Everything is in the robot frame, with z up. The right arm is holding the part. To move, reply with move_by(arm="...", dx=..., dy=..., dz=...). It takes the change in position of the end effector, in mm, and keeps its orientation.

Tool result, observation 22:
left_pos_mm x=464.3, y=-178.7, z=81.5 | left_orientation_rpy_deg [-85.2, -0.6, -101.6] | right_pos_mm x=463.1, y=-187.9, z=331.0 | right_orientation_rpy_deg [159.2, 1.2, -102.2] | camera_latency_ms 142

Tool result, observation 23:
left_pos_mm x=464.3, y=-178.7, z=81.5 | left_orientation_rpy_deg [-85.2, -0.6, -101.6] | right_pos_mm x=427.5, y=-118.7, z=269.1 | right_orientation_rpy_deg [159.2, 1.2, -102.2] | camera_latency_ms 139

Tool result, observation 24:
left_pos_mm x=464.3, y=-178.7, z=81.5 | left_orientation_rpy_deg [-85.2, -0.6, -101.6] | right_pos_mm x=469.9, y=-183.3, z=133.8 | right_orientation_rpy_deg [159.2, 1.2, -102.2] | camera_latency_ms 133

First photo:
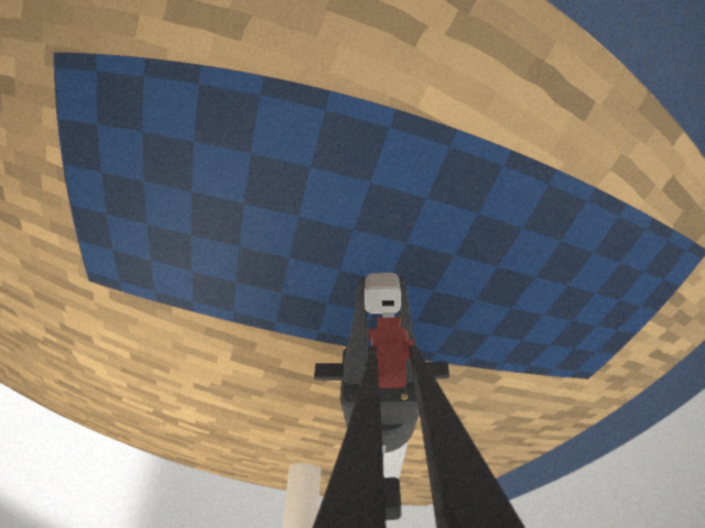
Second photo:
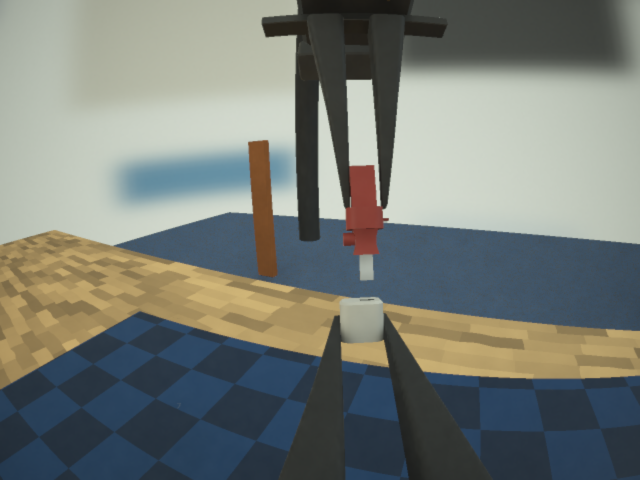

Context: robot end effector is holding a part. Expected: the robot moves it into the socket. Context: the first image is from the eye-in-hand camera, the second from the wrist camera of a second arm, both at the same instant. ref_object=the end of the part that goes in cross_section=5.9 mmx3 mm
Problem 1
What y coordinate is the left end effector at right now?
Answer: -178.7 mm
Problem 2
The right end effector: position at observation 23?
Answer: x=427.5, y=-118.7, z=269.1
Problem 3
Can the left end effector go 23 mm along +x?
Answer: move_by(arm="left", dx=23.0, dy=0.0, dz=0.0)
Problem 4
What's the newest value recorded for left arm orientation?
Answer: [-85.2, -0.6, -101.6]
